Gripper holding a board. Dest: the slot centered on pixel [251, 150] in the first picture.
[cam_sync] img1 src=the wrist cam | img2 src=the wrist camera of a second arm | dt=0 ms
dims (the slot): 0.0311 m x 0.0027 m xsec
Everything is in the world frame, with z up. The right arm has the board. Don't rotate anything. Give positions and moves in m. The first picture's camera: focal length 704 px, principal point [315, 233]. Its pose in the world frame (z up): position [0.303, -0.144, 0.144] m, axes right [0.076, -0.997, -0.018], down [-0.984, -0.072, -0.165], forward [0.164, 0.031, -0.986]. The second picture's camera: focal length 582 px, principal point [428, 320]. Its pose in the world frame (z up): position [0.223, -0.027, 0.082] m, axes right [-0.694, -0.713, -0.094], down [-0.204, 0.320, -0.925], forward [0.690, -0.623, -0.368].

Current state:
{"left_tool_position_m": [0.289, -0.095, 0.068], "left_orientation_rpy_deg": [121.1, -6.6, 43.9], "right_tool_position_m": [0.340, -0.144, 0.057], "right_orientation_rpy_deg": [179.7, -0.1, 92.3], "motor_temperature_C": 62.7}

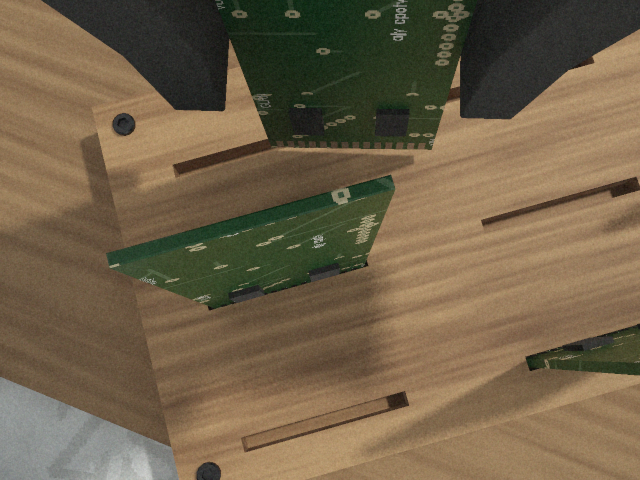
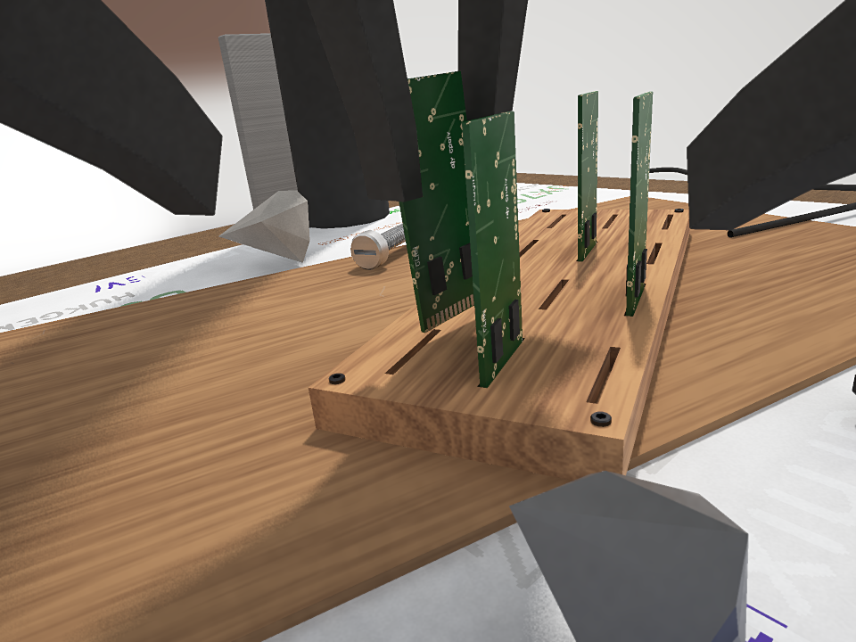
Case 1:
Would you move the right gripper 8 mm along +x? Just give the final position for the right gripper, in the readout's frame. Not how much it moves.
[0.348, -0.144, 0.057]
